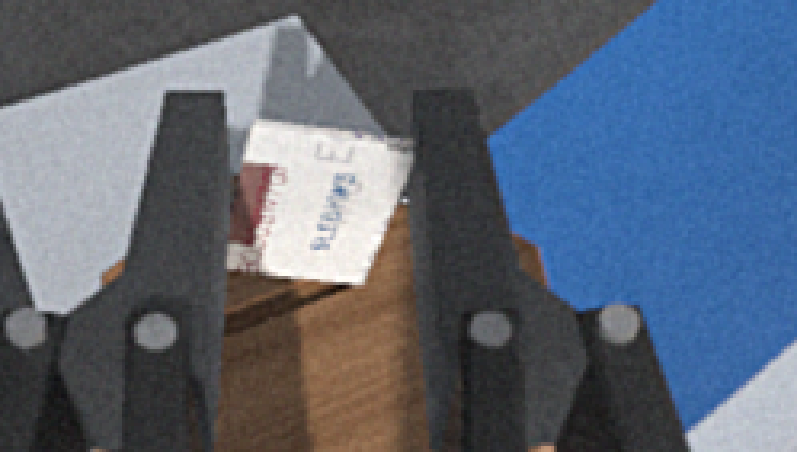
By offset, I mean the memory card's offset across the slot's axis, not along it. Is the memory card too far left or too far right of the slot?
right
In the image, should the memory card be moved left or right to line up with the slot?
Left
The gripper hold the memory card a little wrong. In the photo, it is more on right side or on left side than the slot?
Right side
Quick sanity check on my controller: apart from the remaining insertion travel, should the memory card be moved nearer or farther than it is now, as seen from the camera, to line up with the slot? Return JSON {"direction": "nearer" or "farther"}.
{"direction": "farther"}
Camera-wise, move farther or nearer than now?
Farther
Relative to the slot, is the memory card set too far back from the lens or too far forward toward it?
Too far forward toward the lens, 4 mm.
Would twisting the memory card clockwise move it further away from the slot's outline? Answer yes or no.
Yes
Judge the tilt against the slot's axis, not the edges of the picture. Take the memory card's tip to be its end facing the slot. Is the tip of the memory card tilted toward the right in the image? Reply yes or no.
no
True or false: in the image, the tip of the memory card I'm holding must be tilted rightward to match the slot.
True
